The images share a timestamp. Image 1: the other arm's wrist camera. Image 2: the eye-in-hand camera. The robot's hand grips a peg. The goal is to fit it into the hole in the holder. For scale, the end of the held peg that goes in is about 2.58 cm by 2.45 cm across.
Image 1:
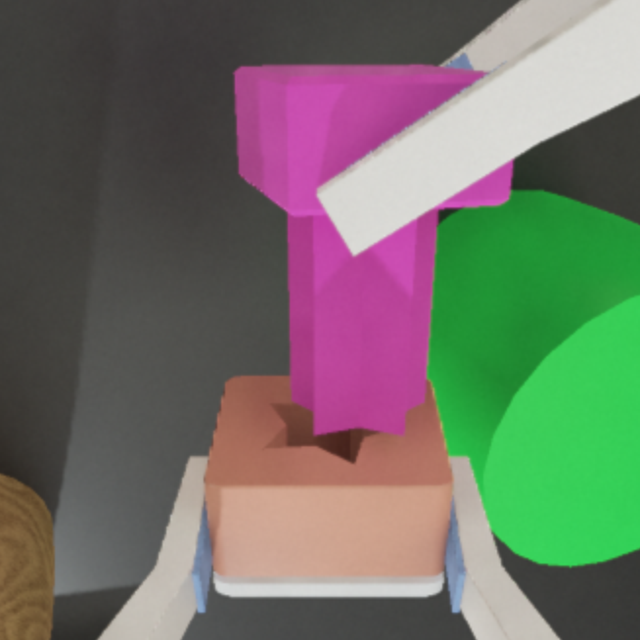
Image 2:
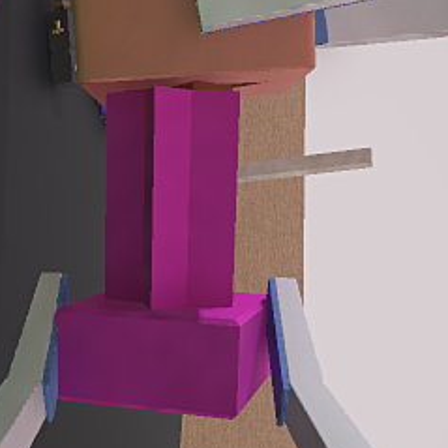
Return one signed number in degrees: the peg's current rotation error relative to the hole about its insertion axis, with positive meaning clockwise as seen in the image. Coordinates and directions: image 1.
-17

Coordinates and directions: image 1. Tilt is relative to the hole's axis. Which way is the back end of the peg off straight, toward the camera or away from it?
Away from the camera, by 5°.

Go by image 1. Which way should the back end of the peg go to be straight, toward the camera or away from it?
Toward the camera, by 5°.

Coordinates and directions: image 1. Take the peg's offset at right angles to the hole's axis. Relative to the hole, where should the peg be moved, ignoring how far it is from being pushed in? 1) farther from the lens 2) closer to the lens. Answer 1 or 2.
2

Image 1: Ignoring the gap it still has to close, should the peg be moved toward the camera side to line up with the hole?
Yes
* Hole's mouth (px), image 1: [328, 424]
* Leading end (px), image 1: [358, 410]
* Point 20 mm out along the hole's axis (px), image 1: [328, 323]
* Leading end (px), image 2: [178, 94]
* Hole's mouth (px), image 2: [194, 89]
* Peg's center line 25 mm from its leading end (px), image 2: [175, 227]
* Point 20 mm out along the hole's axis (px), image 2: [200, 192]
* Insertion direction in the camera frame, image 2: [-0.06, -0.98, -0.17]
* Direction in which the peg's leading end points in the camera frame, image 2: [0.02, -0.99, -0.17]
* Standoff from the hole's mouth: 1.3 mm
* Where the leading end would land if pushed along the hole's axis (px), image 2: [177, 87]
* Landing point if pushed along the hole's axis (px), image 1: [358, 416]

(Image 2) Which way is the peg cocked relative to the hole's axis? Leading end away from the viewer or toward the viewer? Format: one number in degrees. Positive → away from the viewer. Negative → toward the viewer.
0

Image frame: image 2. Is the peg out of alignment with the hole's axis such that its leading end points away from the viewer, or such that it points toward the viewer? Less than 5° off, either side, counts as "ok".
ok
